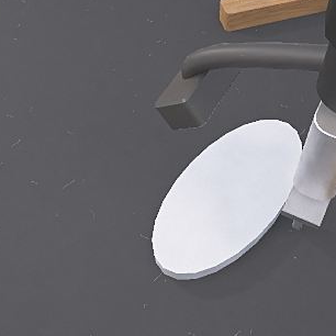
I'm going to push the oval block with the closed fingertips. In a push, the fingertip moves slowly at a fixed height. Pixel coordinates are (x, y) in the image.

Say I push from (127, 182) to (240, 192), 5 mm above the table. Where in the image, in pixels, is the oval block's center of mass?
(231, 192)

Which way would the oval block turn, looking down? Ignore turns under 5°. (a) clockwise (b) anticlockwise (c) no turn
c
